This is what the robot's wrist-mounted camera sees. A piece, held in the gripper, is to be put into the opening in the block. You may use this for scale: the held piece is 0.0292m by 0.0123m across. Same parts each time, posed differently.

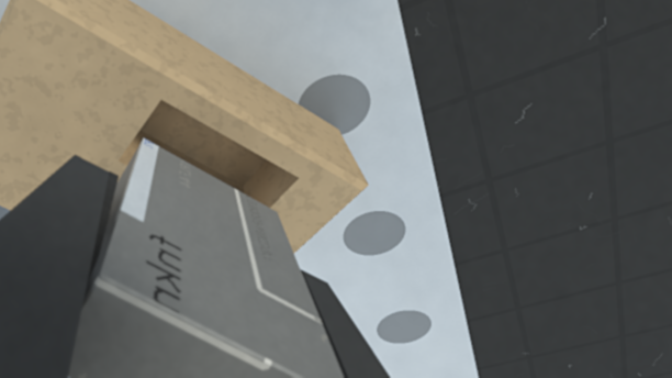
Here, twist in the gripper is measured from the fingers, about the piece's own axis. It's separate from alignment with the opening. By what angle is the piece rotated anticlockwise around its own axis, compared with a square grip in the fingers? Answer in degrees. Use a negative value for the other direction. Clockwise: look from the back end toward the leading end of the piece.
2

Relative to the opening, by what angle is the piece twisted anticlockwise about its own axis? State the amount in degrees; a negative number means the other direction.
3

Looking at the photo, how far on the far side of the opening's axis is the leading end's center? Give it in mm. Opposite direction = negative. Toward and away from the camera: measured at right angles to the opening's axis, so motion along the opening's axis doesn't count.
-0.9

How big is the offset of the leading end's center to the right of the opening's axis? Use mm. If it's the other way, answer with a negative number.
-3.0

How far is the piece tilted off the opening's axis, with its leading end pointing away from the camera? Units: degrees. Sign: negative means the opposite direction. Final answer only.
14

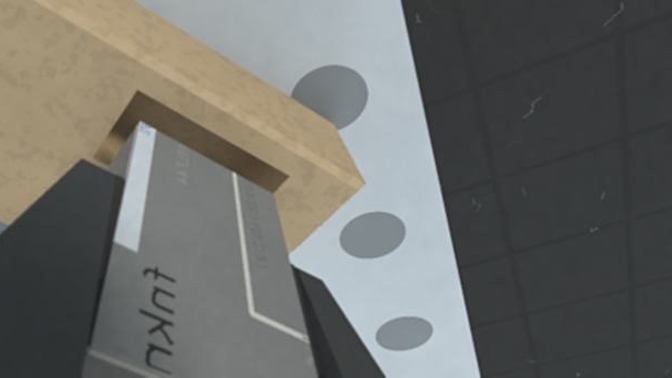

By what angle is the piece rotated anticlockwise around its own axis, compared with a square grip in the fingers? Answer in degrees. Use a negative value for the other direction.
0

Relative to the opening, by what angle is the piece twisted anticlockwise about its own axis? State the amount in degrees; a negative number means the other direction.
0

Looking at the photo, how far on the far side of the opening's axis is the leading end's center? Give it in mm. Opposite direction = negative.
0.0

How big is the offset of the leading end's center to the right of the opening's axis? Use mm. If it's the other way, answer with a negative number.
0.0

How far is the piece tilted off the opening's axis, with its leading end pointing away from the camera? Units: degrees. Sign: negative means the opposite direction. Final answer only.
0

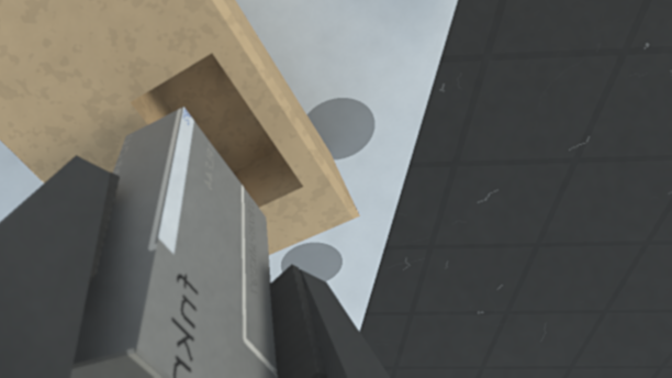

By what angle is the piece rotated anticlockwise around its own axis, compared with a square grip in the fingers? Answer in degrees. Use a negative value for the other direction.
-24

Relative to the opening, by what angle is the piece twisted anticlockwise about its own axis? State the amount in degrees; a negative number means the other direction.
-1

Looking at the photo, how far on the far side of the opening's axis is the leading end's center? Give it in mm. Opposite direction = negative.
3.1

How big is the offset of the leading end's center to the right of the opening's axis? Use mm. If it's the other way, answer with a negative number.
-4.4

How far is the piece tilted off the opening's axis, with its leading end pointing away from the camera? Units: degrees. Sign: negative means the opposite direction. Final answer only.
-4

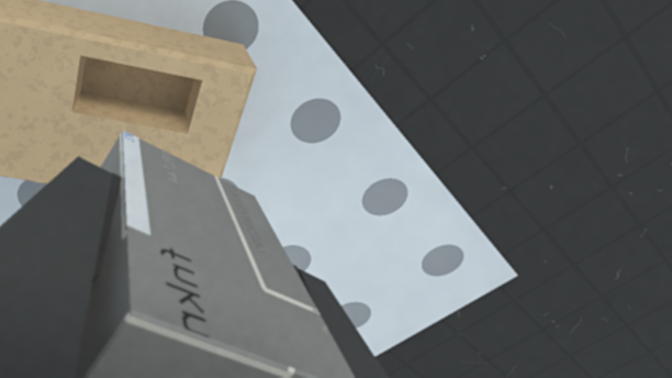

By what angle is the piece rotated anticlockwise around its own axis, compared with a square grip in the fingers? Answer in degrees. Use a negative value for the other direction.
0

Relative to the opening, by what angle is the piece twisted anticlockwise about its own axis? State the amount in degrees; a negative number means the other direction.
-19

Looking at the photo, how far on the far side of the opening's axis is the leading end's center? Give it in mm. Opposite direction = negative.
-2.3

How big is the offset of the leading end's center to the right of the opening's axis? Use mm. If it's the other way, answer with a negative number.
9.5

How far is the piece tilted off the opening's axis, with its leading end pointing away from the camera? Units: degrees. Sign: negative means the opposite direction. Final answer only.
5

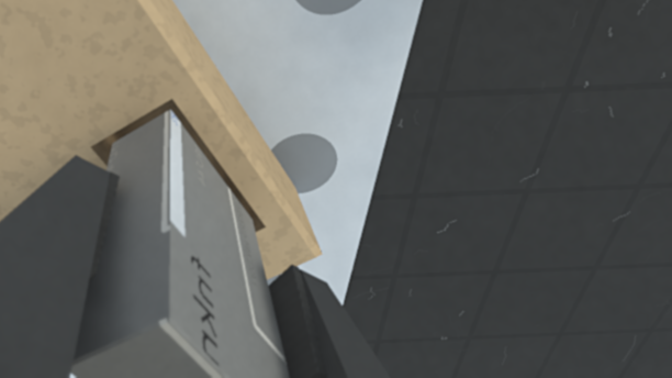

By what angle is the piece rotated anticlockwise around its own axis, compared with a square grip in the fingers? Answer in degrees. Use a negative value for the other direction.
-25

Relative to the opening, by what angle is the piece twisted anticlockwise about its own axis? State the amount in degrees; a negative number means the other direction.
0

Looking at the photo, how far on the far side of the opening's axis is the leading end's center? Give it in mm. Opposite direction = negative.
-2.2

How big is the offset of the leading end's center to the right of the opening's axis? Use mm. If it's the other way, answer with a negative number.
0.6

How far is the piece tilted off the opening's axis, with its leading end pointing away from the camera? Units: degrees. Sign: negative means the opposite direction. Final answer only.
0

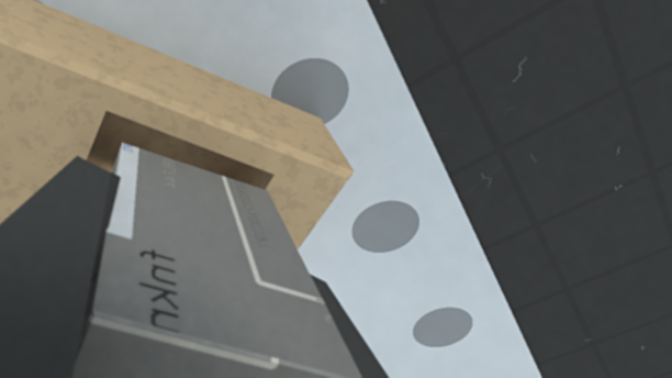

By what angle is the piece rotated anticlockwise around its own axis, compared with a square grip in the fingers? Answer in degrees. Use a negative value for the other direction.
11

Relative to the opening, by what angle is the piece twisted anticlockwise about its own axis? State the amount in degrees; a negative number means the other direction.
2

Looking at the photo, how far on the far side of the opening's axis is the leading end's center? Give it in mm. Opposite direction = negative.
1.1

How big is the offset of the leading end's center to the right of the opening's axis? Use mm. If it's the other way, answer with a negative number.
2.0

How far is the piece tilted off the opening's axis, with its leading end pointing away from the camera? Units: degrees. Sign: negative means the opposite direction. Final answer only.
8

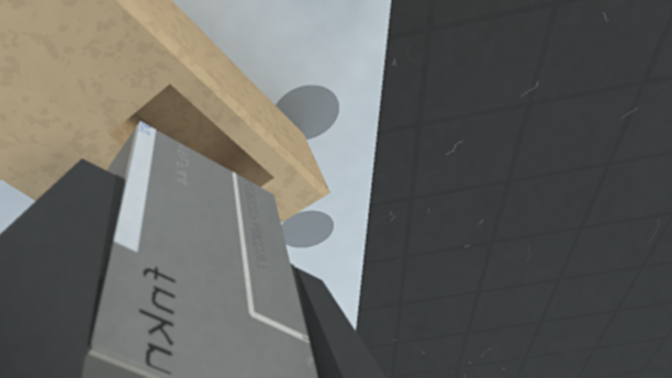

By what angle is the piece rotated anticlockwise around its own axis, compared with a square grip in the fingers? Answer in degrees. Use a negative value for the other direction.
0

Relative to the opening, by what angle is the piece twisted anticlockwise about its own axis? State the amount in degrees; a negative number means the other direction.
15

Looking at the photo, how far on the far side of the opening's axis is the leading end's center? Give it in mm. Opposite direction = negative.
-5.3

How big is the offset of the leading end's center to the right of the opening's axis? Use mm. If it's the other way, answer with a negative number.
-1.2

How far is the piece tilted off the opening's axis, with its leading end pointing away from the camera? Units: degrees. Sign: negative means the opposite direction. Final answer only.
5
